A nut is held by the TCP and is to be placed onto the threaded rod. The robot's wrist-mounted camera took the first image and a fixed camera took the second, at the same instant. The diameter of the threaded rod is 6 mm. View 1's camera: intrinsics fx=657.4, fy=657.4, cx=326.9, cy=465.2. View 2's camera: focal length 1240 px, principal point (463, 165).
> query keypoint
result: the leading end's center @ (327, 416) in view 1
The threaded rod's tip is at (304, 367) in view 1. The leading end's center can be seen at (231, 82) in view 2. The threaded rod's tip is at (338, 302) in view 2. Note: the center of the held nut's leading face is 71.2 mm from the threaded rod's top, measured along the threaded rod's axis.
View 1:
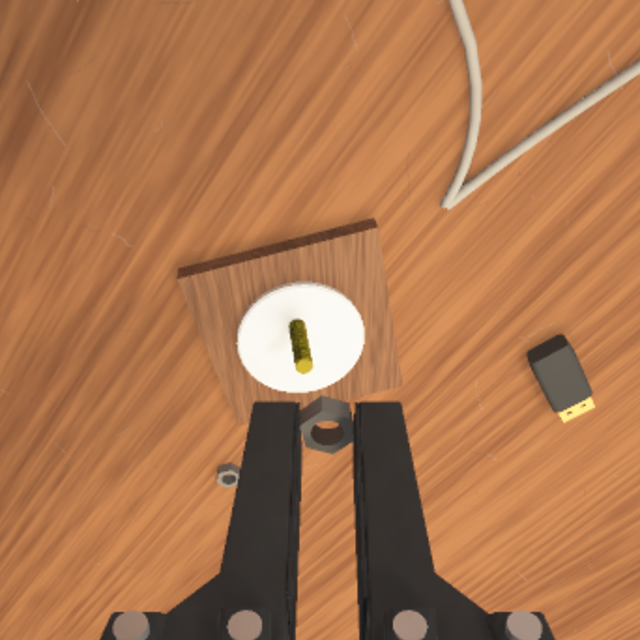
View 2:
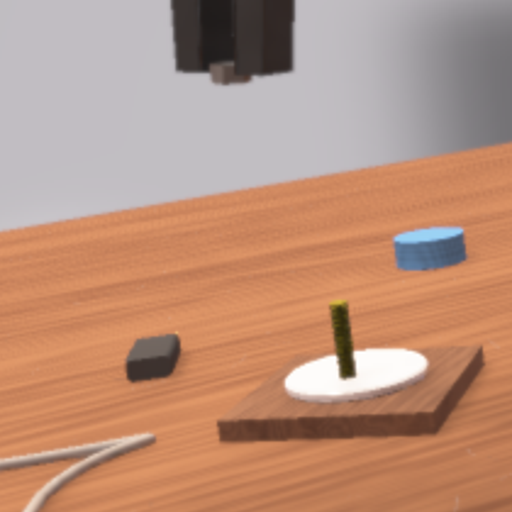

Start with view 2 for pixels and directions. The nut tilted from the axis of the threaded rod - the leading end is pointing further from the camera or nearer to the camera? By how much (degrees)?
further, 6 degrees
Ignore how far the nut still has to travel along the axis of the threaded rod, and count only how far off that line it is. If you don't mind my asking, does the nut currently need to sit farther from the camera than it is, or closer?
farther
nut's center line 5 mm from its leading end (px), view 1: (327, 433)
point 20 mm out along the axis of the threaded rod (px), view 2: (329, 237)
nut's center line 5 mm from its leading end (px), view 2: (231, 63)
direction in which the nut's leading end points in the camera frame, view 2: [0.00, 0.98, 0.20]
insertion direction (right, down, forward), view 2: [0.12, 0.99, 0.12]
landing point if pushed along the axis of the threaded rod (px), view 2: (268, 340)
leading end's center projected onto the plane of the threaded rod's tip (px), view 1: (293, 245)
